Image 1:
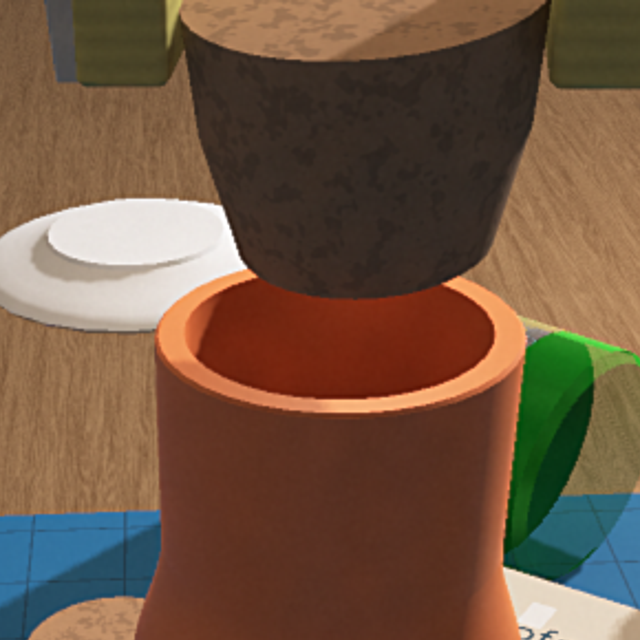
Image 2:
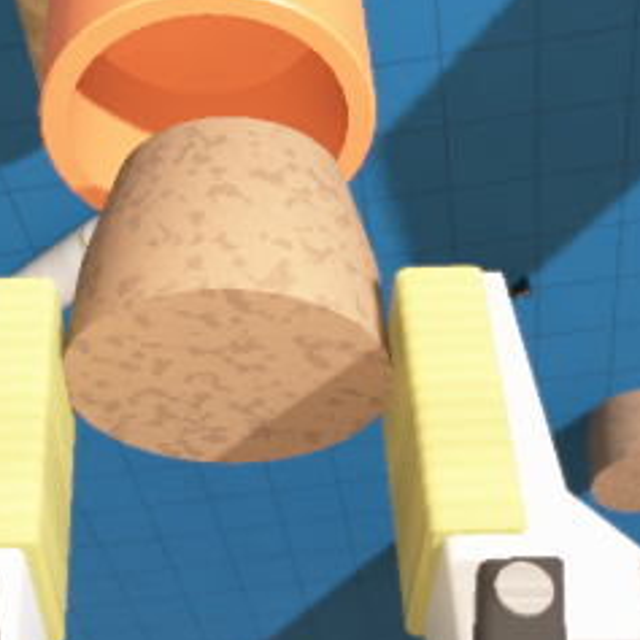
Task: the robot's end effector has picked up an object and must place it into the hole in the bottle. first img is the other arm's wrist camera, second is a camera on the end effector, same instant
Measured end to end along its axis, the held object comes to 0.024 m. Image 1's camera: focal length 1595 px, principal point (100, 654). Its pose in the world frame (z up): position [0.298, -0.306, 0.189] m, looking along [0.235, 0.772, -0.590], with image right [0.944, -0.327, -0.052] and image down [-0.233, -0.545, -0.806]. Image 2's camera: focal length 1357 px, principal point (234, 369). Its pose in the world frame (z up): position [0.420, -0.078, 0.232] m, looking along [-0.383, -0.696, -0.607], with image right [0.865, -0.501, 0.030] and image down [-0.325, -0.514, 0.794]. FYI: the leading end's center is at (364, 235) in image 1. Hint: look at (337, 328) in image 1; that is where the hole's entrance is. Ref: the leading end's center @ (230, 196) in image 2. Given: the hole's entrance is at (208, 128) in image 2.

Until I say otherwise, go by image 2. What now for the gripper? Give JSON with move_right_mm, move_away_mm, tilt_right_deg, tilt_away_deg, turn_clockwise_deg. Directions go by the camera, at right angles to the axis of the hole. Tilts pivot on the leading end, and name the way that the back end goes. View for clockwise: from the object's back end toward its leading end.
{"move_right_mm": -2.2, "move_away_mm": -0.6, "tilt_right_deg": 3, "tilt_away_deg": -5, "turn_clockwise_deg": 0}
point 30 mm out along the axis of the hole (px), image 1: (349, 25)
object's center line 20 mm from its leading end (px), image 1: (363, 32)
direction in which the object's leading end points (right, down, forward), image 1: [0.11, 0.75, 0.65]
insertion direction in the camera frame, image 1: [0.05, 0.81, 0.59]
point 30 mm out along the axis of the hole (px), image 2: (213, 336)
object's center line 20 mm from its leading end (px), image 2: (227, 351)
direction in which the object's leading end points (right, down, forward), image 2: [0.01, -0.85, 0.53]
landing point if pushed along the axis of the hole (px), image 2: (228, 131)
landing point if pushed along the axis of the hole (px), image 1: (359, 331)
